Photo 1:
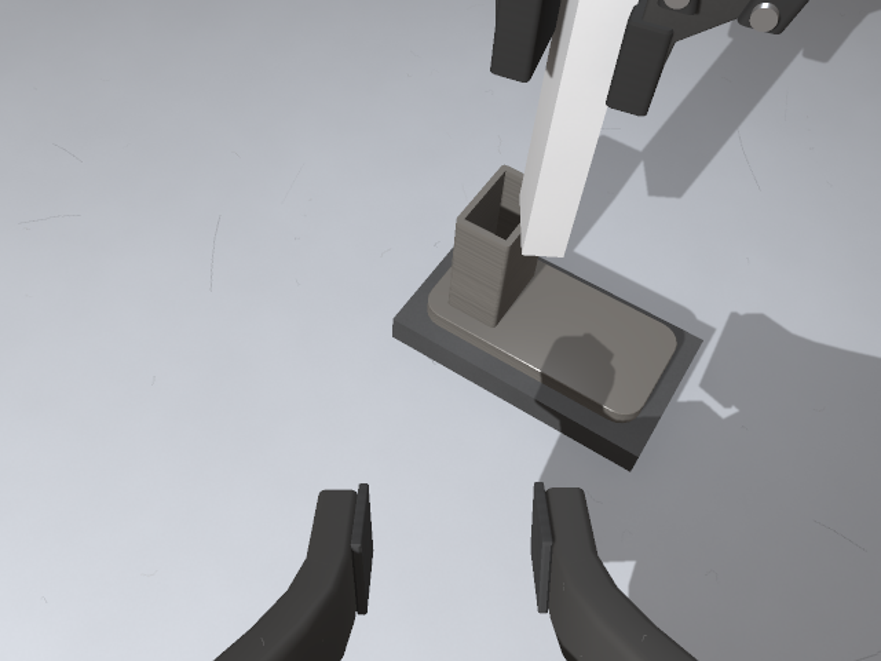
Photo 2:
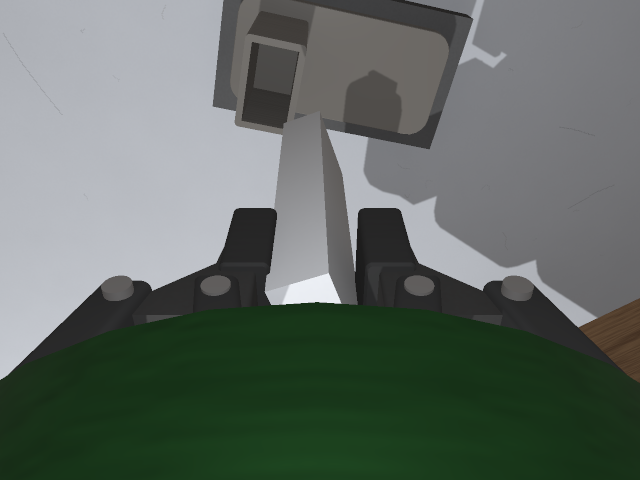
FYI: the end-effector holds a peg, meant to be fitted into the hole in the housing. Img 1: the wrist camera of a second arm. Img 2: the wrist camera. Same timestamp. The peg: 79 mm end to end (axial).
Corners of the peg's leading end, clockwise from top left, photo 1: (519, 195), (559, 197), (563, 257), (521, 254)
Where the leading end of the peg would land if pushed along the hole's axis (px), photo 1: (534, 254)
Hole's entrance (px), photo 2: (269, 87)
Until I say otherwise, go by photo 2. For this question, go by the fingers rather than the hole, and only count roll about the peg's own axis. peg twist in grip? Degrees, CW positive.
-19°
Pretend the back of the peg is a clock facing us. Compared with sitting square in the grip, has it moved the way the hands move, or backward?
It has moved backward, 19°.
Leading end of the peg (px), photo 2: (313, 149)
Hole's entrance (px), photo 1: (505, 204)
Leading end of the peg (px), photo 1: (540, 225)
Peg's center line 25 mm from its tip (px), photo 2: (314, 187)
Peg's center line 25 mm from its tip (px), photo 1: (557, 157)
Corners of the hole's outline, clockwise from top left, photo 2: (251, 41), (299, 51), (285, 129), (241, 120)
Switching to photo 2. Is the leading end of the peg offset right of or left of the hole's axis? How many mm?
15.4 mm right
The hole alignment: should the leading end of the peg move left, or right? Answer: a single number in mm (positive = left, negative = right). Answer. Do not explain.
15.4
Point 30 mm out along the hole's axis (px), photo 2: (260, 121)
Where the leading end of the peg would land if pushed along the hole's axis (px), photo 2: (314, 134)
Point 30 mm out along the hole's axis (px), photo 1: (519, 125)
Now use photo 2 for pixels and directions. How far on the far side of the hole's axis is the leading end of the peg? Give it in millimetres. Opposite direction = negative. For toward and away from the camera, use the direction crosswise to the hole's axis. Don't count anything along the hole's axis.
12.8
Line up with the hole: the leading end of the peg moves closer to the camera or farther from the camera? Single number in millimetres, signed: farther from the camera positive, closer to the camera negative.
-12.8
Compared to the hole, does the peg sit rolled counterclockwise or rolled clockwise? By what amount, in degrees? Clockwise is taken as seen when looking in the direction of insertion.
31 degrees counterclockwise
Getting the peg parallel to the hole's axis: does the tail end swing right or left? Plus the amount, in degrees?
1 degree left
